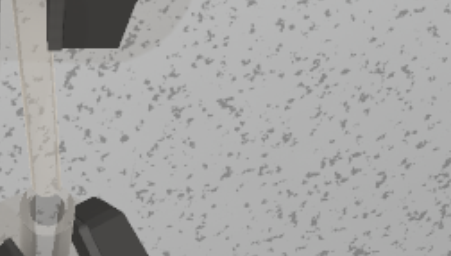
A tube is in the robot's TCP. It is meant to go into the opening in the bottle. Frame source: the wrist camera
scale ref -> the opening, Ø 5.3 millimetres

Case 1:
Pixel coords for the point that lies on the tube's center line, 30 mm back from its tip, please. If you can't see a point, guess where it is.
(35, 60)
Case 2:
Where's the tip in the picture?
(46, 183)
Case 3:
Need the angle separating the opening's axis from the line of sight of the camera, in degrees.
19.4°
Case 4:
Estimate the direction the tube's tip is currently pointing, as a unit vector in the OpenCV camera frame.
[0.05, 0.63, 0.78]
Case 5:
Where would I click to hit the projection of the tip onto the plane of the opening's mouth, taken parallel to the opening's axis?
(45, 201)
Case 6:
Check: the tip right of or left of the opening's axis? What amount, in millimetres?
0 mm
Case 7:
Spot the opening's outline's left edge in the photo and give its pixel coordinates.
(29, 207)
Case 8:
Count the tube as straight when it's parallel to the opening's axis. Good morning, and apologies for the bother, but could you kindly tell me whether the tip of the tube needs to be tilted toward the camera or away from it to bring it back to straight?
Away
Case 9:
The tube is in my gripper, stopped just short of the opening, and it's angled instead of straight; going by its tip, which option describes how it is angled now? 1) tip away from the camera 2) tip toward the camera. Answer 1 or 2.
2
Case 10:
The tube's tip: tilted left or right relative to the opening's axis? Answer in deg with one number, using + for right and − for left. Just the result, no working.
3.9
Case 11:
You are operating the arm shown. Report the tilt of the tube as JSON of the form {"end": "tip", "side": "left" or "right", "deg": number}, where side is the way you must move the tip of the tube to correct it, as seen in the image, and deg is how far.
{"end": "tip", "side": "left", "deg": 3.9}
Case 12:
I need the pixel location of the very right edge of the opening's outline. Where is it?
(65, 209)
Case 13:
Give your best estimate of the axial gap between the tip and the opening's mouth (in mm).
7 mm
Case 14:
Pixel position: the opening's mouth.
(47, 208)
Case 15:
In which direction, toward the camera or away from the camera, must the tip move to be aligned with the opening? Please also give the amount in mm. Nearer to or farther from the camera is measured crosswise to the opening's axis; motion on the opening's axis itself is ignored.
toward, 1 mm
